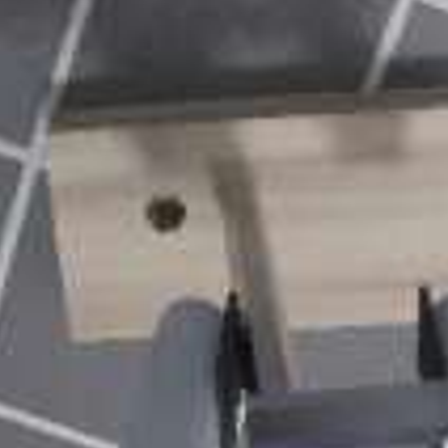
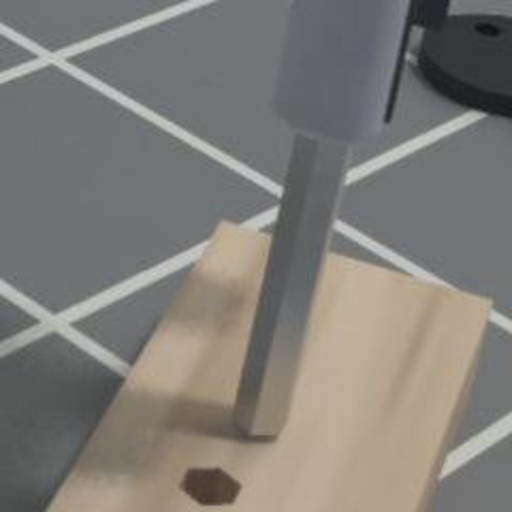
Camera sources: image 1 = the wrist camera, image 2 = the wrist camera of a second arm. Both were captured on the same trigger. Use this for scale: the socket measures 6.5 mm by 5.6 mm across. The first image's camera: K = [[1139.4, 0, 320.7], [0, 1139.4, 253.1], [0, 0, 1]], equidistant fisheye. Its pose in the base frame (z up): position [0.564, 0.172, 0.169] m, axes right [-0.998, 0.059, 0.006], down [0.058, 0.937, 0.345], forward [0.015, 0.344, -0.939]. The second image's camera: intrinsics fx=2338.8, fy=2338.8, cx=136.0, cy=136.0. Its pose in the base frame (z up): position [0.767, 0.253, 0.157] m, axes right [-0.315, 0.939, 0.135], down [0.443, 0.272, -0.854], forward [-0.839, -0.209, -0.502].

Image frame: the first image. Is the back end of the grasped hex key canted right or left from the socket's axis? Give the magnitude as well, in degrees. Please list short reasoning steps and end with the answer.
Tip at (243, 219)
50 mm back along its center line: (269, 373)
If it were straight, that would be at (216, 374)
The difference has a component of 51.2 px right
At about 9.71 px/mm, that's 51.2 / 9.71 = 5.3 mm
Its back end leans asin(5.3 / 50) = 6° that way, so its tip points left
=> Right, 6 deg
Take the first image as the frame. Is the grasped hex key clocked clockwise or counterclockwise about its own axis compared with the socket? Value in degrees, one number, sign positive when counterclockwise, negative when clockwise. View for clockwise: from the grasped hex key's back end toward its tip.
-2
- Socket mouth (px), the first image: (165, 213)
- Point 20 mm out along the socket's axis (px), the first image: (146, 261)
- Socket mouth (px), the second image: (210, 486)
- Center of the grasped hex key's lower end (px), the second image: (258, 424)
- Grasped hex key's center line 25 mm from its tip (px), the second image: (309, 206)
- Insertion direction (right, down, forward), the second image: [-0.14, 0.85, 0.50]
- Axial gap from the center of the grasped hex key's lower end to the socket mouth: 0.4 mm
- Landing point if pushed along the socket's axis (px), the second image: (257, 427)
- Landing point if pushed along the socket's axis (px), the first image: (244, 218)
